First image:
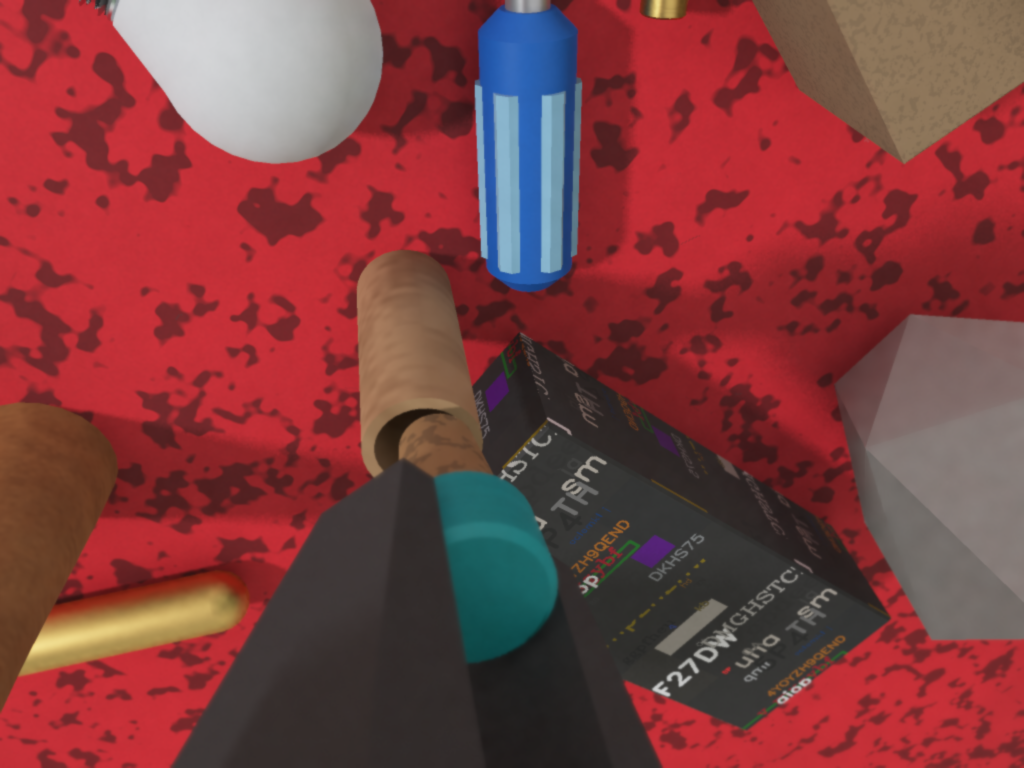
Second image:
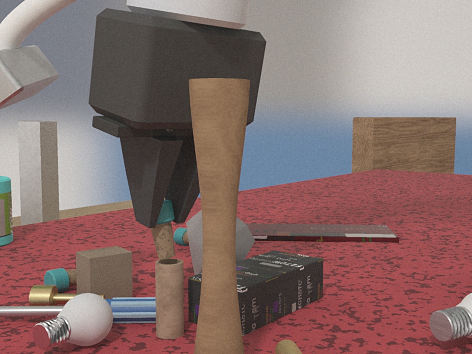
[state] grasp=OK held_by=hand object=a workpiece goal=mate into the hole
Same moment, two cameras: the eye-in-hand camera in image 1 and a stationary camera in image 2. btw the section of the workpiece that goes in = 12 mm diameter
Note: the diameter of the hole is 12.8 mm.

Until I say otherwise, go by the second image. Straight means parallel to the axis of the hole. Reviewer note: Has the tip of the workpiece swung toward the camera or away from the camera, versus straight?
The tip has swung 3° toward the camera.

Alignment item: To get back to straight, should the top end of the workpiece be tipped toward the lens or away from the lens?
The top end should be tipped 3° toward the lens.

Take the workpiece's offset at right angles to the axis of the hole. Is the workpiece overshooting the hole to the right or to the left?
left

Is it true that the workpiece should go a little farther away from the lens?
No

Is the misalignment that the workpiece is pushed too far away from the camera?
Yes

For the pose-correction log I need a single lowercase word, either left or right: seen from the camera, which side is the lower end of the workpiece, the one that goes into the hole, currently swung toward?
right

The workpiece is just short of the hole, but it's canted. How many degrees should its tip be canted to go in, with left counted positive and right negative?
+10°

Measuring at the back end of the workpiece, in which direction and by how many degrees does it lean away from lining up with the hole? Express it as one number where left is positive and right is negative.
+10°
